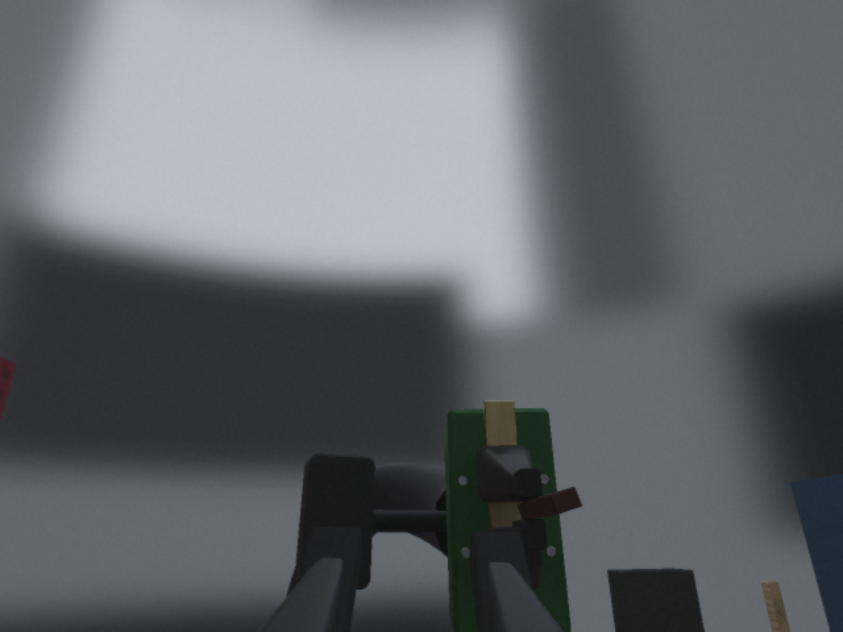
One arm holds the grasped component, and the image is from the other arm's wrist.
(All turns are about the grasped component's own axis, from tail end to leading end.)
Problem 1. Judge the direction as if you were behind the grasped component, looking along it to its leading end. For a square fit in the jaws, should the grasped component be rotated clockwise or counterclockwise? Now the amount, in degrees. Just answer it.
counterclockwise, 16 deg
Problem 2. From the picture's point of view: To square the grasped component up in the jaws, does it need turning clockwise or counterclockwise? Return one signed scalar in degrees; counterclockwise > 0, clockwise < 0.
-16
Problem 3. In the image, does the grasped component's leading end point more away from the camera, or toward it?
toward
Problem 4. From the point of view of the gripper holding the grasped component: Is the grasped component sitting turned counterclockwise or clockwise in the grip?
clockwise
